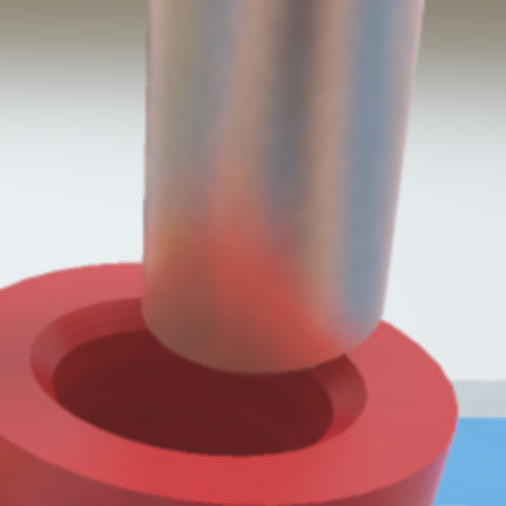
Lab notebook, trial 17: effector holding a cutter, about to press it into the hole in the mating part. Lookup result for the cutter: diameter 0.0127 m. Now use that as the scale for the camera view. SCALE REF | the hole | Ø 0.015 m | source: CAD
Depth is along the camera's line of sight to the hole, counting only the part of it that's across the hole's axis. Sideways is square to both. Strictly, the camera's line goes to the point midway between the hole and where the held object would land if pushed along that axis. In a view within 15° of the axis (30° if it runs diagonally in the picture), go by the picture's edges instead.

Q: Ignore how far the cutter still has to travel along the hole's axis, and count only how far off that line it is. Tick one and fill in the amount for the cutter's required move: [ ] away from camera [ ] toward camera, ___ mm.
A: Toward camera, 5.0 mm

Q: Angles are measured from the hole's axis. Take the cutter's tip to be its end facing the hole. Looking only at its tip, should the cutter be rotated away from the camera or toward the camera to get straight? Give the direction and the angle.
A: Toward the camera, 11.5°

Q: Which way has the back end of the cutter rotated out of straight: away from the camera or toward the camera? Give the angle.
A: Toward the camera, 11.5°

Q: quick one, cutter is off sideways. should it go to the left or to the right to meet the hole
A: to the left
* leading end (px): (259, 318)
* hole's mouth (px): (195, 371)
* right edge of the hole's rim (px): (339, 394)
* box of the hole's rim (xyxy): [56, 308, 339, 442]
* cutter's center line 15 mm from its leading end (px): (277, 79)
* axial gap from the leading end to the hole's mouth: 1.3 mm
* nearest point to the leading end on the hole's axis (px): (199, 350)
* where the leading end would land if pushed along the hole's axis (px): (255, 338)
